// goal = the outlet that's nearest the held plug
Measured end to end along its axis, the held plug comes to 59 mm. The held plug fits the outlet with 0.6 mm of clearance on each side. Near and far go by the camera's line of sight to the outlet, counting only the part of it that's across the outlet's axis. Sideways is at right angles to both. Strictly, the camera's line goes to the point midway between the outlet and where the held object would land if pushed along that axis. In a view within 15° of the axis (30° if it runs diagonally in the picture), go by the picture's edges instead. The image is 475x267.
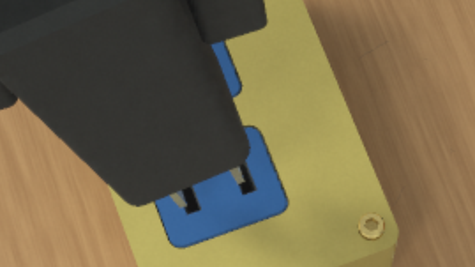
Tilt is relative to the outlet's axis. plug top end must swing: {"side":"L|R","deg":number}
{"side":"R","deg":8}
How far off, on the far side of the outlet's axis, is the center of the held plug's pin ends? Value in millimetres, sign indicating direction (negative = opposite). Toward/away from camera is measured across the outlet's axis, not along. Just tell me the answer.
-3.1
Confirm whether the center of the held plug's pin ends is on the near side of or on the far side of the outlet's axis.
Near side
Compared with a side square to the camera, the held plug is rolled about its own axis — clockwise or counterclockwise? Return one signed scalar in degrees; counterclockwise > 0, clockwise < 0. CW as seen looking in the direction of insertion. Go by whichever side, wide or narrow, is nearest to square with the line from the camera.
-14
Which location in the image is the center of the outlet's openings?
(215, 185)
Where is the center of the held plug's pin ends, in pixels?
(208, 182)
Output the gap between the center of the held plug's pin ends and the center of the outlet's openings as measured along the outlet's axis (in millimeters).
7.8 mm
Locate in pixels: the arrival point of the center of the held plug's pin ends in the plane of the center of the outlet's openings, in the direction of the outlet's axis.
(215, 200)
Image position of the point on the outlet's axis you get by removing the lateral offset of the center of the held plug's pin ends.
(208, 166)
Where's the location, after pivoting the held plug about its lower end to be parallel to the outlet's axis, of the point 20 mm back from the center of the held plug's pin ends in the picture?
(184, 123)
